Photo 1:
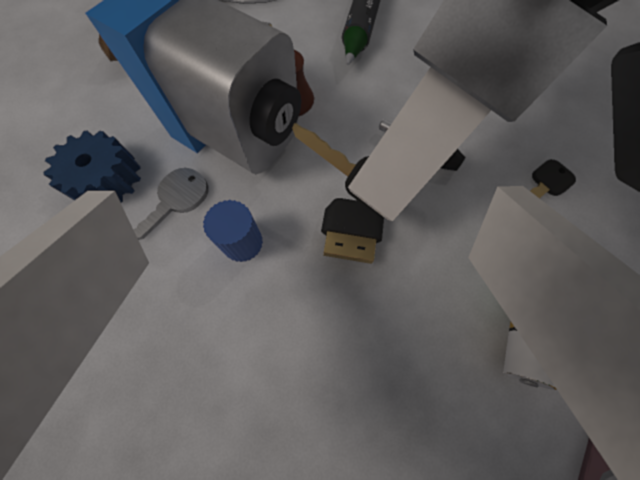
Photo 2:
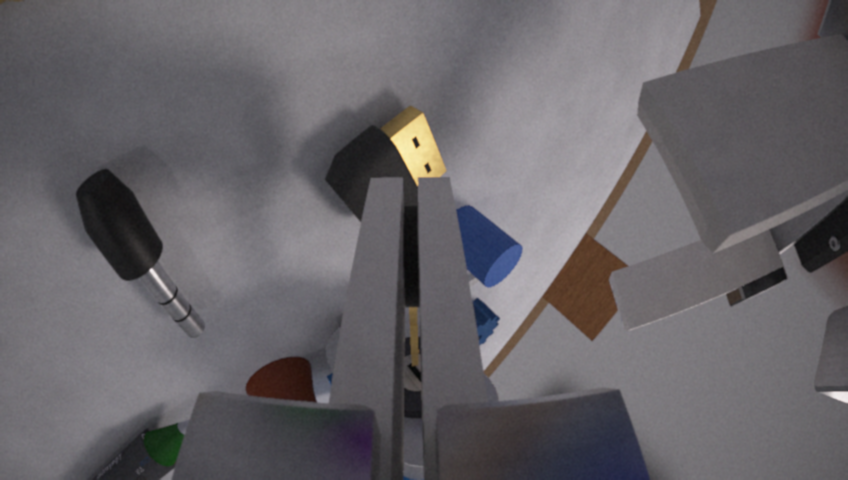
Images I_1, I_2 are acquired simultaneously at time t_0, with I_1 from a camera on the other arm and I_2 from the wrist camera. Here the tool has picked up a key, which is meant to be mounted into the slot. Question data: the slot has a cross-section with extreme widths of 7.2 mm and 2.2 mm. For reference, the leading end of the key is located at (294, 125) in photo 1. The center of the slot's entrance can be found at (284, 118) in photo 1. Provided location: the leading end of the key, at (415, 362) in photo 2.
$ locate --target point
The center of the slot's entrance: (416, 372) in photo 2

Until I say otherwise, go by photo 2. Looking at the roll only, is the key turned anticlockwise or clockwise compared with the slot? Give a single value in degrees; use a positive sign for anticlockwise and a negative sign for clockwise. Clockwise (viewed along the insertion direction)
-36

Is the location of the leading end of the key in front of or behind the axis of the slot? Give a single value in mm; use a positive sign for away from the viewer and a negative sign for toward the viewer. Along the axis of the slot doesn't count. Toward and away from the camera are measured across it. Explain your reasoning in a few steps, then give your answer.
Photo 2: tip at (415, 362), slot at (416, 372)
Photo 1: tip at (294, 125), slot at (284, 118)
Let g be the gap along the axis, d the offset away from photo 2's camera, and s the offset to the right in photo 2
s ≈ -0.4 mm
In photo 2 it looks 2.9 mm out along the axis: 0.39 g + 0.92 d = 2.9
In photo 1 it looks 5.2 mm out along the axis: 0.89 g + 0.14 d - 0.44 s = 5.2
Solving: g = 5.5 mm, d = 0.8 mm
=> 0.8

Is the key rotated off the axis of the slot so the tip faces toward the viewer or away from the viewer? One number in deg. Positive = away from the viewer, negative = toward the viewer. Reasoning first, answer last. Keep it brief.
If it were straight, the key would be seen about 25° from end-on
It's seen about 33° from end-on
Its tail end leans 33 - 25 = 8° away from the viewer, so its tip points toward the viewer
=> -8
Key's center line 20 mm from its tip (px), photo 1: (330, 152)
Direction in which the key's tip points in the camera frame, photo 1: [-0.78, -0.62, 0.07]
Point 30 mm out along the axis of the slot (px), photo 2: (417, 324)
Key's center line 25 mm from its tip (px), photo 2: (413, 308)
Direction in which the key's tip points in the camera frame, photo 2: [0.00, 0.80, 0.60]
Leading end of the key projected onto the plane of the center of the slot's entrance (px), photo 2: (415, 370)
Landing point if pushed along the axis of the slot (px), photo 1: (284, 119)

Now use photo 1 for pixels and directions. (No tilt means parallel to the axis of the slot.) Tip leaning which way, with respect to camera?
Toward the camera.

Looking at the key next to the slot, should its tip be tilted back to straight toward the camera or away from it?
Its tip should be tilted back away from the camera.
